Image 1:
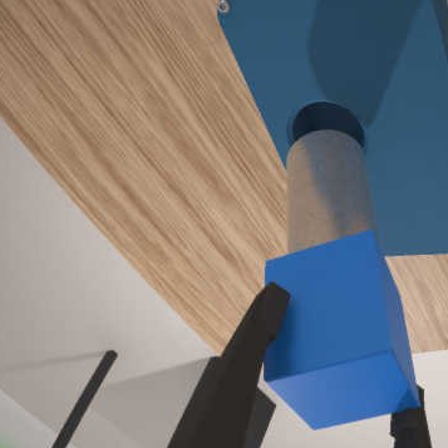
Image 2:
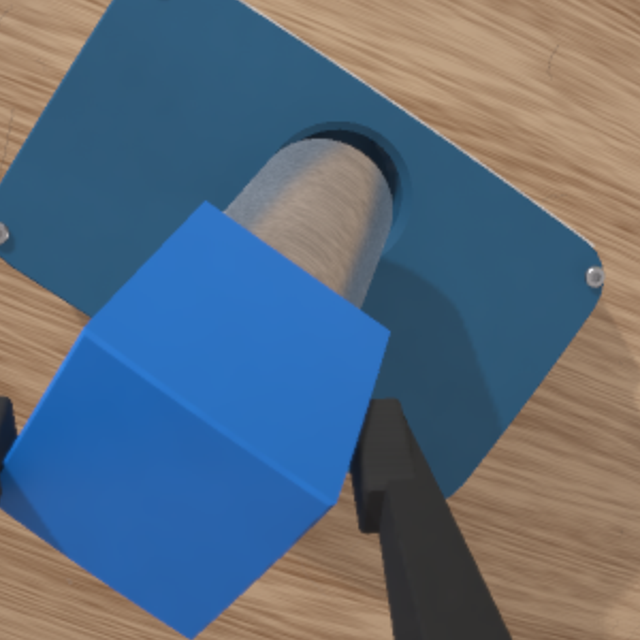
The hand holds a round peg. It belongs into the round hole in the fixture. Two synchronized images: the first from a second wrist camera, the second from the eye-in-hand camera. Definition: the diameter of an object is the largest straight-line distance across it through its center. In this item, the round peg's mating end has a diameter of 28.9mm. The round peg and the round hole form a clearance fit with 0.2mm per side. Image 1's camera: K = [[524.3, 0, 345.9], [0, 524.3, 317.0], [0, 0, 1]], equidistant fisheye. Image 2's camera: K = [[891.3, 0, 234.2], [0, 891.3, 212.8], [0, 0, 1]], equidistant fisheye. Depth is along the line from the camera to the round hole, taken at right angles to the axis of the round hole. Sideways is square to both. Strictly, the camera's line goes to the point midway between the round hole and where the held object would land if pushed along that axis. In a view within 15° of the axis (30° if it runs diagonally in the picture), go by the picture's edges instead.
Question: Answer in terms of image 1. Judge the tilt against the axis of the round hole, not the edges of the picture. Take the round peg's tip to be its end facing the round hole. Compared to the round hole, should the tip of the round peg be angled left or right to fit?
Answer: Right.
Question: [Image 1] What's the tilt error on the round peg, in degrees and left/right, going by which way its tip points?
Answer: 19° left
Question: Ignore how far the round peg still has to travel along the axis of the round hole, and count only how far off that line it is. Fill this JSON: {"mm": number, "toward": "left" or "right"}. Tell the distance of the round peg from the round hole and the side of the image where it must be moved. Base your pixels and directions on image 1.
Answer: {"mm": 4.4, "toward": "left"}
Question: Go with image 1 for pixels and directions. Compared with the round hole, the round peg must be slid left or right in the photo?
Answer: Left
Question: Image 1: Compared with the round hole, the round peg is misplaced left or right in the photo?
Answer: Right
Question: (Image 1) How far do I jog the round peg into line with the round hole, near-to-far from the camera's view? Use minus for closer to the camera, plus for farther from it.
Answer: -1.1 mm
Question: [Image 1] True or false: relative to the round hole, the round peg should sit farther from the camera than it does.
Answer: False
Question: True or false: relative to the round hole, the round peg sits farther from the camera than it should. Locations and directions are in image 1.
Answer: True
